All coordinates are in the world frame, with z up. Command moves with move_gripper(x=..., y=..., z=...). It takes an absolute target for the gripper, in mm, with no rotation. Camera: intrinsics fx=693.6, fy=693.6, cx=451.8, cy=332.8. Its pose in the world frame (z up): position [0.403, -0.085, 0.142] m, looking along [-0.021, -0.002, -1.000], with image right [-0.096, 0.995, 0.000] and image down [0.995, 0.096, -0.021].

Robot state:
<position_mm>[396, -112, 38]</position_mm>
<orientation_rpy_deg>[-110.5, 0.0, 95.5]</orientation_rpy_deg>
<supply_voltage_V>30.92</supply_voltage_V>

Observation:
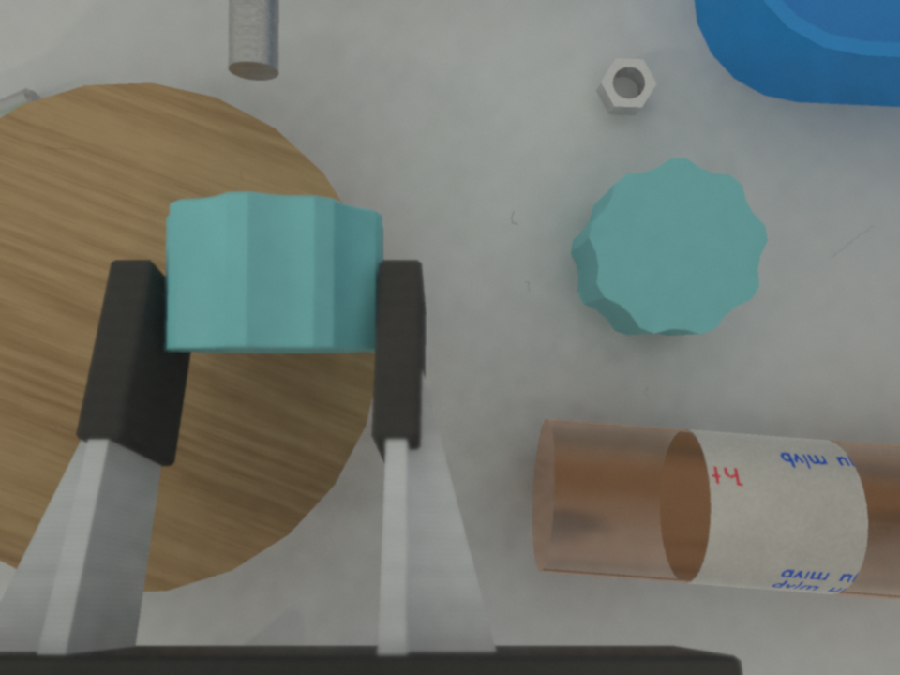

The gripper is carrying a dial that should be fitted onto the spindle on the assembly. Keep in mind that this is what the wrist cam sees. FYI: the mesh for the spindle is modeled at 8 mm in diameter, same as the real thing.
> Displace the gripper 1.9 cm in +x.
move_gripper(x=415, y=-112, z=38)
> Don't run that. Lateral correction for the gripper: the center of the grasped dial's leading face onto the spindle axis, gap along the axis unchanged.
move_gripper(x=397, y=-119, z=28)
